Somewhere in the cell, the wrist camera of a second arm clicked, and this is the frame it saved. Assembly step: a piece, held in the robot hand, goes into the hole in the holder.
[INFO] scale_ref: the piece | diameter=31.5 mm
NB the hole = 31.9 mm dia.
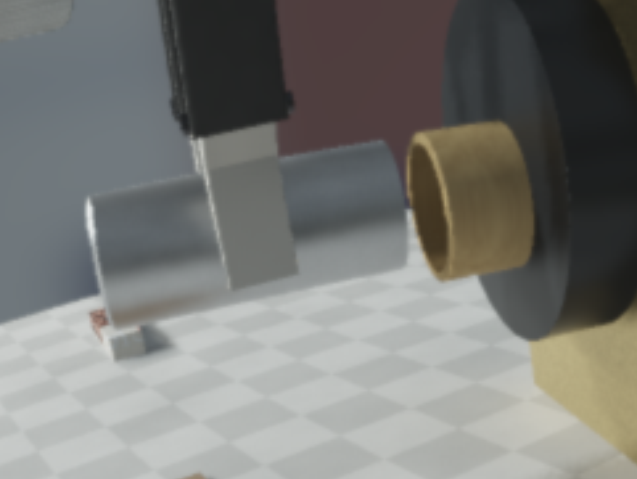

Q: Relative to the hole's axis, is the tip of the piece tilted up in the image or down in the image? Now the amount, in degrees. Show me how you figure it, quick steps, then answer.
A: Tip at (390, 205)
50 mm back along its center line: (186, 245)
If it were straight, that would be at (186, 245)
The difference has a component of 0.2 px down in the image
At about 4.36 px/mm, that's 0.2 / 4.36 = 0.0 mm
Its back end leans asin(0.0 / 50) = 0° that way
Final answer: 0 deg
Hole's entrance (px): (427, 208)
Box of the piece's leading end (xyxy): [373, 140, 408, 269]
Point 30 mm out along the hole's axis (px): (307, 231)
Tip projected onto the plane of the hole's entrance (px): (425, 198)
